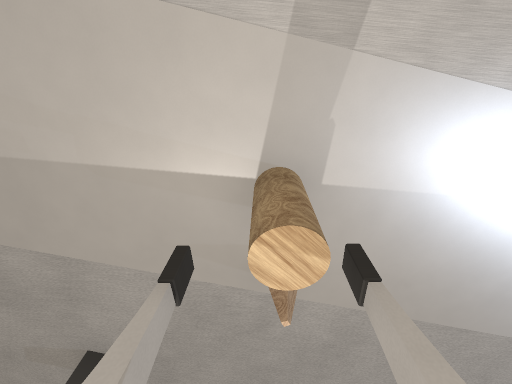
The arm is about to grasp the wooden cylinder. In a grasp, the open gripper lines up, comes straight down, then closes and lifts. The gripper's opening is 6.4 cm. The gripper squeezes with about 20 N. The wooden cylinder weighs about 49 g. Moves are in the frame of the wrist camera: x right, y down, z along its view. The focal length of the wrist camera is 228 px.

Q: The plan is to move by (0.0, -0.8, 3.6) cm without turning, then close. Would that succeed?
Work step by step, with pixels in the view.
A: Open fingertips: (209, 226) and (319, 224)
Their height above the table: 4.4 cm
Way in: clear.
The fingers overlap it by 3.2 cm from their tips.
Width at the pads: 3.6 cm
Once gripped, the pads press on it head-on.
Weight: about 49 g
Center of mass: (282, 216), 0.2 cm horizontally from the middle of where it's gripped
The pads can hold that.
Answer: Yes

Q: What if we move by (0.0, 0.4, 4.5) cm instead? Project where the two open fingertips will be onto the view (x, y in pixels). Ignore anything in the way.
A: (212, 243) and (315, 242)

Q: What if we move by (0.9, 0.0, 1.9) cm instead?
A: (220, 246) and (346, 245)

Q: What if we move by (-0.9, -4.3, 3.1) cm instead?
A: (191, 165) and (305, 162)

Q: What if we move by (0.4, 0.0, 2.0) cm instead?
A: (211, 246) and (336, 244)

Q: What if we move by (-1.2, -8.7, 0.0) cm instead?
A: (163, 54) and (313, 47)

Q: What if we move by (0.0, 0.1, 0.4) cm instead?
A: (194, 257) and (340, 255)

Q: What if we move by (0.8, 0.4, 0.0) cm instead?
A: (211, 266) and (362, 265)
